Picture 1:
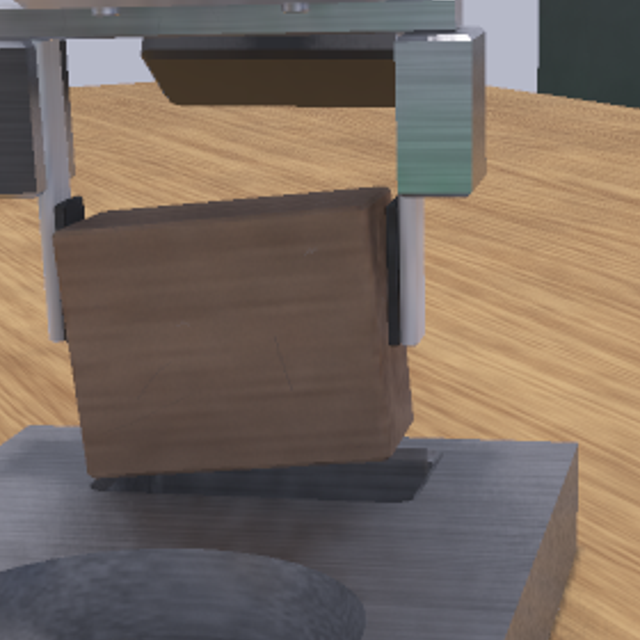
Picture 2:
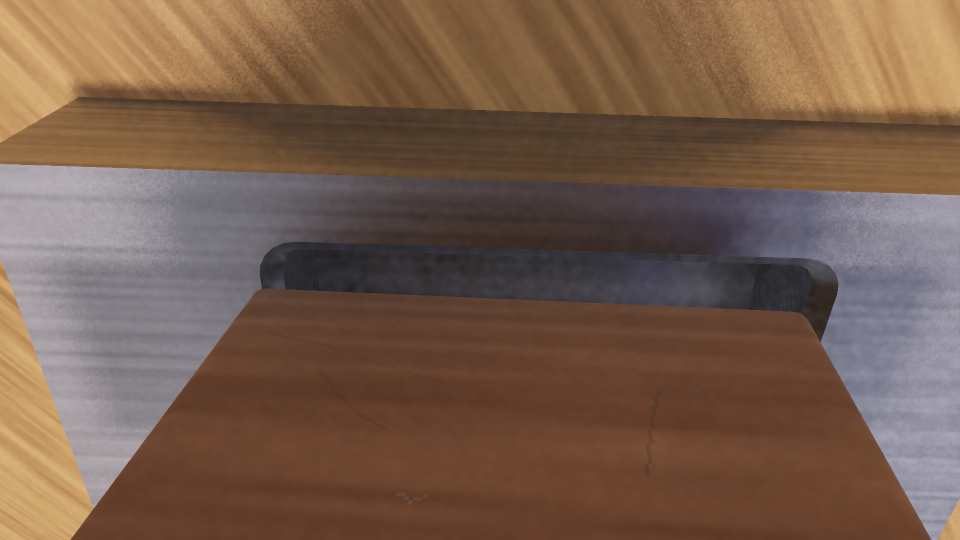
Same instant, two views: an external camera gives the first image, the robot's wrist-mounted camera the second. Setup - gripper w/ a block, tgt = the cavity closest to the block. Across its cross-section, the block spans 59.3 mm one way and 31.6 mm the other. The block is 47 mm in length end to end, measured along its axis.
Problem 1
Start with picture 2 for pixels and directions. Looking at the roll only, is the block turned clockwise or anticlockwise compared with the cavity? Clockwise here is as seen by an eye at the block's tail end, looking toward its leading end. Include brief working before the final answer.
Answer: Across its leading end, its midline runs from (279, 397) to (773, 426)
Matched to the cavity, that would run from (278, 389) to (771, 434)
So it's rolled about 2° anticlockwise
Answer: anticlockwise
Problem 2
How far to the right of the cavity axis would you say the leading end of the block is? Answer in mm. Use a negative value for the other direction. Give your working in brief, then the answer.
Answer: Leading end at (518, 411), cavity at (539, 381)
Gap along the axis ≈ 4.2 mm
Pushed straight in, it lands at (517, 388)
Its miss has a component of 22.7 px to the left
Scale that way ≈ 8.24 px/mm
Offset = 22.7 / 8.24 = 2.8 mm
Answer: -2.8
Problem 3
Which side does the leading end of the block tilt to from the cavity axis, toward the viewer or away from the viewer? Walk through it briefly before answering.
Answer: If it were straight, the block would be seen about 42° from end-on
It's seen about 41° from end-on
Its tail end leans 42 - 41 = 1° toward the viewer, so its leading end points away from the viewer
Answer: away
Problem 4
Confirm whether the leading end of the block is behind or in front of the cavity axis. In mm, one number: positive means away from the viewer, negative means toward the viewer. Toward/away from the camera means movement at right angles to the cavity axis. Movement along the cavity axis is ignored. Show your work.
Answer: Picture 2: leading end at (518, 411), cavity at (539, 381)
Picture 1: leading end at (254, 450), cavity at (269, 469)
Let g be the gap along the axis, d the offset away from picture 2's camera, and s the offset to the right in picture 2
s ≈ -2.8 mm
In picture 2 it looks 3.2 mm out along the axis: 0.64 g + 0.77 d + 0.02 s = 3.2
In picture 1 it looks 3.9 mm out along the axis: 0.96 g - 0.28 d - 0.04 s = 3.9
Solving: g = 4.2 mm, d = 0.8 mm
Answer: 0.8
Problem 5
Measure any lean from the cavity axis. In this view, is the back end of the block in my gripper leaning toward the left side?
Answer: Yes
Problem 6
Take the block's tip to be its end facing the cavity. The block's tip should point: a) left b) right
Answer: a
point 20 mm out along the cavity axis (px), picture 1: (265, 369)
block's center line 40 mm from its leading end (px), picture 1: (228, 245)
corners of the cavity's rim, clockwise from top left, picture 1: (96, 487), (149, 441), (435, 451), (405, 500)
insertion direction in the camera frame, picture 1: [0.03, 0.95, 0.33]
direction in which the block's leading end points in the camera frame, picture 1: [0.11, 0.95, 0.28]
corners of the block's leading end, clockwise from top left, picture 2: (259, 290), (801, 314), (750, 519), (296, 487)
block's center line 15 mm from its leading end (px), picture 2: (510, 512)
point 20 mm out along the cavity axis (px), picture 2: (551, 515)
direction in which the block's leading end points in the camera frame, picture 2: [0.10, -0.48, 0.87]
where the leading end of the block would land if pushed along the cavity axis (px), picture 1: (255, 470)
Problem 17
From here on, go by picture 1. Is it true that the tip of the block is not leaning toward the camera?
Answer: No
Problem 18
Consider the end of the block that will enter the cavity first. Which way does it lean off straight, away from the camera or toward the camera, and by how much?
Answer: Toward the camera, 3°
